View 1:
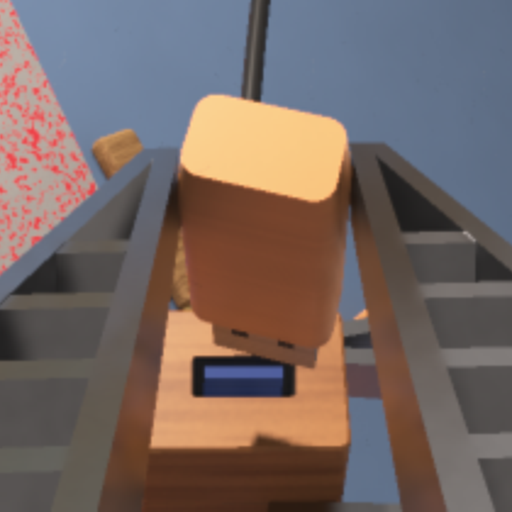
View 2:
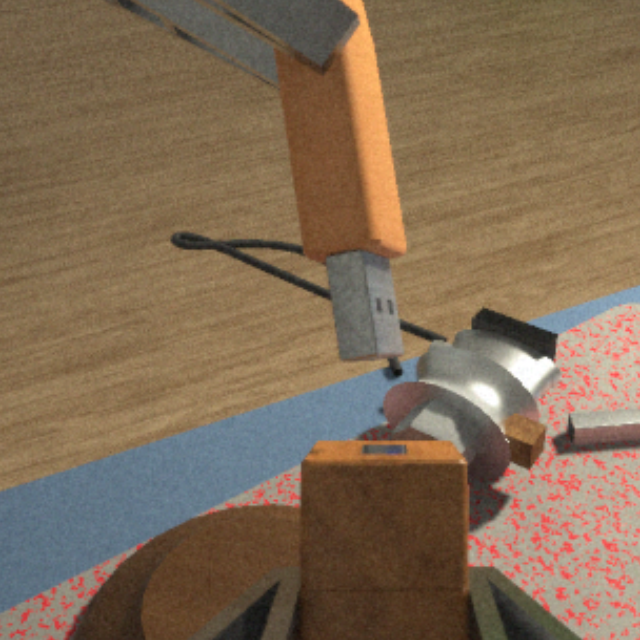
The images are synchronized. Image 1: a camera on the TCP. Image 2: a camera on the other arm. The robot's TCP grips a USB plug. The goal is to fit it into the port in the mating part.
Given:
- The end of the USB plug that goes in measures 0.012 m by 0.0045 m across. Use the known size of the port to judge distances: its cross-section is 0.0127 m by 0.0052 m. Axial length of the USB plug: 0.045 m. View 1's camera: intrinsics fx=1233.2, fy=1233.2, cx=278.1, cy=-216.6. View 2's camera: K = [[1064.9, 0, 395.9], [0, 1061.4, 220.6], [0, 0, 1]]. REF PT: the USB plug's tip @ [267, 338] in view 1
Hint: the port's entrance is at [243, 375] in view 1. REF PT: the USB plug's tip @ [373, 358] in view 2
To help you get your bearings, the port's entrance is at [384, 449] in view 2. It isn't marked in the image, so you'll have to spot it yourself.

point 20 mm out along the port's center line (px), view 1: [247, 281]
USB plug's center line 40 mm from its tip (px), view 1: [264, 170]
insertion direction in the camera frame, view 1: [-0.04, 0.81, 0.59]
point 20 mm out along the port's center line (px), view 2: [384, 277]
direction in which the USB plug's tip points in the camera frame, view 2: [0.16, 0.97, -0.16]
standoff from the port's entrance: 10.5 mm
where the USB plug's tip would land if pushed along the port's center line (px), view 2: [373, 451]
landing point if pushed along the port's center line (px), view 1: [265, 385]
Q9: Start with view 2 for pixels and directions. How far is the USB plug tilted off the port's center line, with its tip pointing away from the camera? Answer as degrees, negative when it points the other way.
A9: -3
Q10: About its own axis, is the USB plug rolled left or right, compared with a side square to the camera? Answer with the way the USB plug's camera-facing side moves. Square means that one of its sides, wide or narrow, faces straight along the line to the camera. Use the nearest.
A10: left
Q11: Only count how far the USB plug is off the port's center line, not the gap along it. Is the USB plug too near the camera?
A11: Yes
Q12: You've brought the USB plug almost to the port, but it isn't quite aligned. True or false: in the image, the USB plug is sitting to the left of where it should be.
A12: True
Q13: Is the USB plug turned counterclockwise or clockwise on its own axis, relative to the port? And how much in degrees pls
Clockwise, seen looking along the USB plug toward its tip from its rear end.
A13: clockwise, 15°
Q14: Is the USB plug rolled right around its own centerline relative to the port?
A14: no
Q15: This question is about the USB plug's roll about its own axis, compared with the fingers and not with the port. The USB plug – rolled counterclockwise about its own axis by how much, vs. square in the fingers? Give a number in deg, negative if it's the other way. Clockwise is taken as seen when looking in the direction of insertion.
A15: -15
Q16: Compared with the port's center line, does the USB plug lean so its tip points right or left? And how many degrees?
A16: right, 9°
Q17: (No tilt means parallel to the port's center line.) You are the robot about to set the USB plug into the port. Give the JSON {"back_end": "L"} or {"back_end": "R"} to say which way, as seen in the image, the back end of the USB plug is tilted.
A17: {"back_end": "L"}
